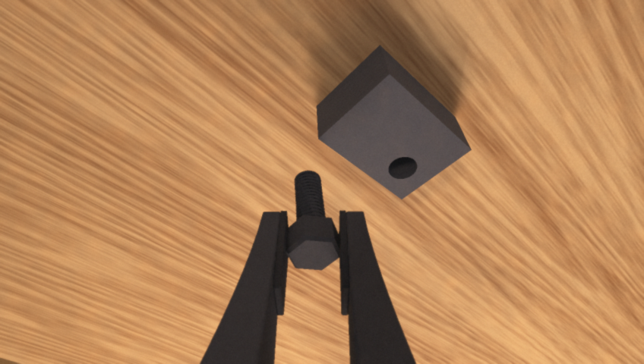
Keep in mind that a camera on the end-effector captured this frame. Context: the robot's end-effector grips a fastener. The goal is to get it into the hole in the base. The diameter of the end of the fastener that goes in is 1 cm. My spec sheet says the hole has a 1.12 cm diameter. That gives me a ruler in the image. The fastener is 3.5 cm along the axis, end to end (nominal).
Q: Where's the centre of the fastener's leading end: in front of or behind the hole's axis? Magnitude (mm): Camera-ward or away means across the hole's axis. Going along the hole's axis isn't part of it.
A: in front, 8 mm
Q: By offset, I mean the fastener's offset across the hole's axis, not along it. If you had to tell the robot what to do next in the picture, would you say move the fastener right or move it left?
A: I'd say move it right.
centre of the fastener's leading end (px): (307, 179)
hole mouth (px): (402, 168)
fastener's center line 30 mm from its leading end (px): (313, 242)
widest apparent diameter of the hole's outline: 29 px
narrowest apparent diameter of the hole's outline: 21 px
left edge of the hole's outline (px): (388, 170)
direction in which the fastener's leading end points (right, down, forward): [-0.08, -0.66, 0.74]
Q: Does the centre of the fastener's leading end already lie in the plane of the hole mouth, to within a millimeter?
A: no
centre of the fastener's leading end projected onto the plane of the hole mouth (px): (307, 166)
